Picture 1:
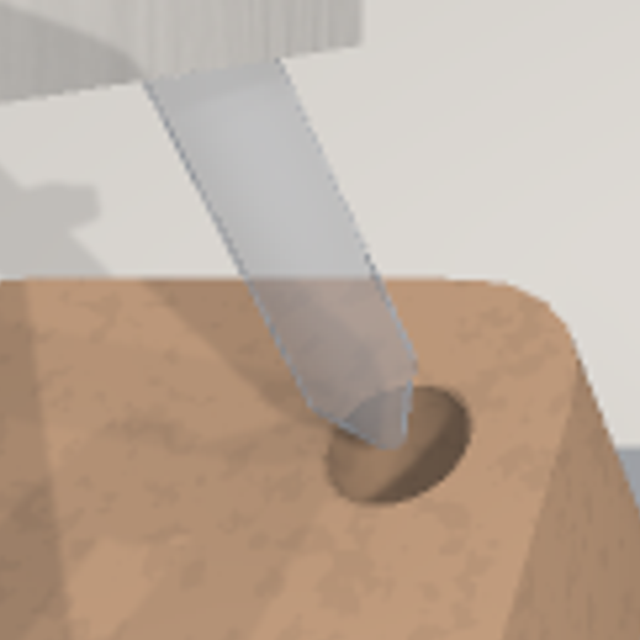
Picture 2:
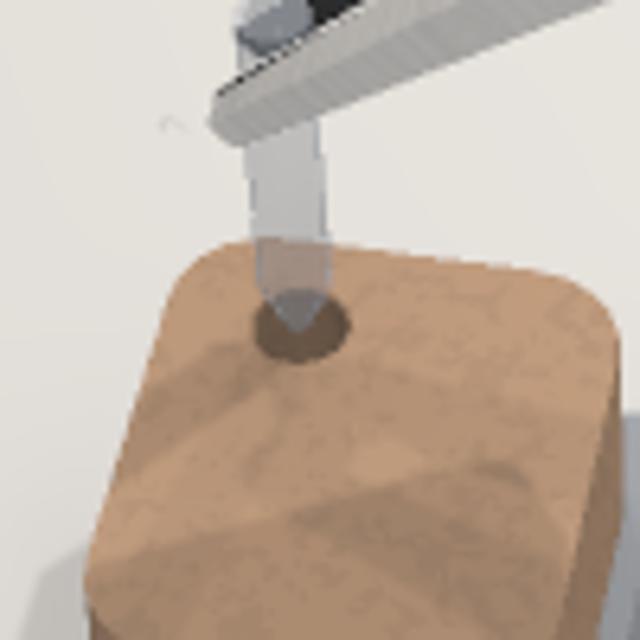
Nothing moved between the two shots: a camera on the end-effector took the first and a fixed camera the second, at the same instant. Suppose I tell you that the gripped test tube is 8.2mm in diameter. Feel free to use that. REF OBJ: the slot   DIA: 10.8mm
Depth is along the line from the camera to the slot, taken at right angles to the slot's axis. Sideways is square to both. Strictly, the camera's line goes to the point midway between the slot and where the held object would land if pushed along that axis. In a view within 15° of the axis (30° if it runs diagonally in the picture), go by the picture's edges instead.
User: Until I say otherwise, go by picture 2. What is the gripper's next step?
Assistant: It's lined up and straight, so guide it straight in.
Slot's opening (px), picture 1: [395, 440]
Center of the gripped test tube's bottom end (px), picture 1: [391, 438]
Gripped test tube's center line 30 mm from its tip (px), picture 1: [249, 147]
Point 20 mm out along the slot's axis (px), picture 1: [305, 253]
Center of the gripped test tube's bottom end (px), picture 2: [298, 326]
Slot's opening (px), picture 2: [299, 324]
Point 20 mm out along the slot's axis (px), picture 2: [288, 197]
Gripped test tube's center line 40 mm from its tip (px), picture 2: [276, 66]
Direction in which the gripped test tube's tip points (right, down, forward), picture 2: [0.10, 0.81, 0.58]
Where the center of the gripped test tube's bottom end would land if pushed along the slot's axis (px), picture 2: [298, 327]
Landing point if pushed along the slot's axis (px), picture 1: [391, 440]
